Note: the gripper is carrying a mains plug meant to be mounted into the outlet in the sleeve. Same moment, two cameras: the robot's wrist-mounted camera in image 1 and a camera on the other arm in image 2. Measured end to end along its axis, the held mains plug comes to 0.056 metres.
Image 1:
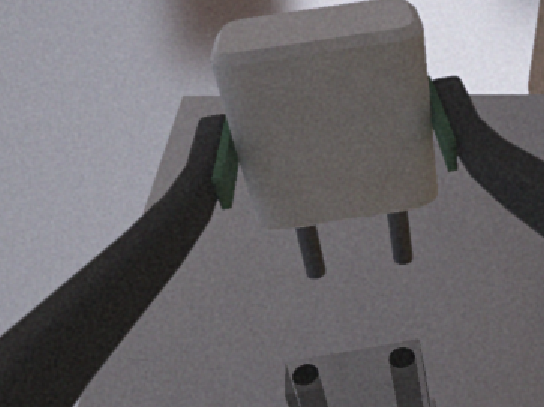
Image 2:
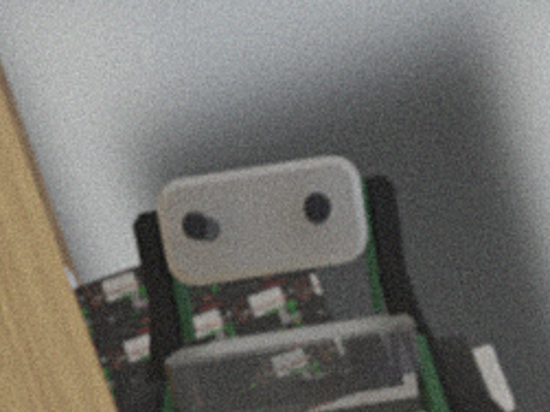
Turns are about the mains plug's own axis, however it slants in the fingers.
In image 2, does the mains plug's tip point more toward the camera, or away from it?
toward
